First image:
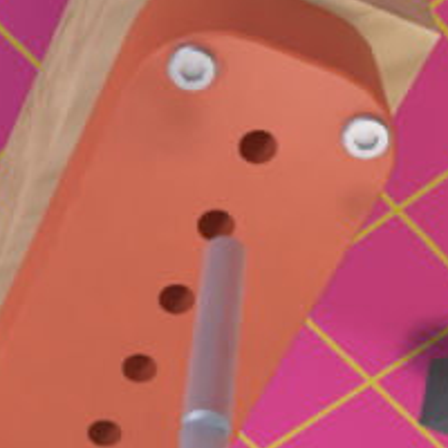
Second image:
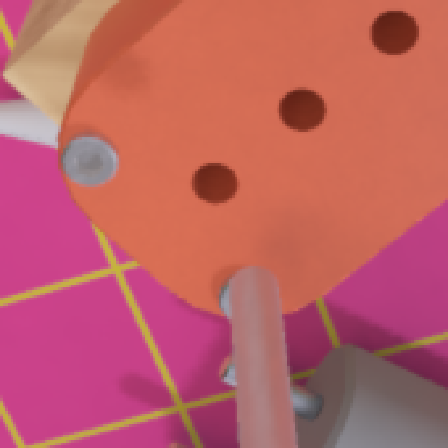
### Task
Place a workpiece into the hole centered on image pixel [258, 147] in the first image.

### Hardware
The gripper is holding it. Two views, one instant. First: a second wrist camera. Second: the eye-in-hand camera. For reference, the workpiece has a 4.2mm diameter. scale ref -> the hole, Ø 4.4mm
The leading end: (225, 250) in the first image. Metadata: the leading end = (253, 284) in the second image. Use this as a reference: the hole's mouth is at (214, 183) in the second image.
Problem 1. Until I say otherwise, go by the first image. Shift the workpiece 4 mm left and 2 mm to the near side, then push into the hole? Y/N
No. That move goes the wrong way. Swing the workpiece's rear end 5° right, pivoting on its leading end. Move the workpiece 4 mm right and 2 mm to the near side. Then guide it straight in.
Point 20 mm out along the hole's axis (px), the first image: (266, 247)
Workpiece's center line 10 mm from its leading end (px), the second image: (259, 353)
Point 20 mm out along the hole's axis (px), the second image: (199, 299)
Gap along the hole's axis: 18 mm
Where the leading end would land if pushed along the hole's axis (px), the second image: (261, 182)
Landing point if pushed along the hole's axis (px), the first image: (222, 161)

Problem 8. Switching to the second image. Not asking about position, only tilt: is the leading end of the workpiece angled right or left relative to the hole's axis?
Left

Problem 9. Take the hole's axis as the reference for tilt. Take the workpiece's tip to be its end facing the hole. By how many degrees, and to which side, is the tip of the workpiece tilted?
5° to the left
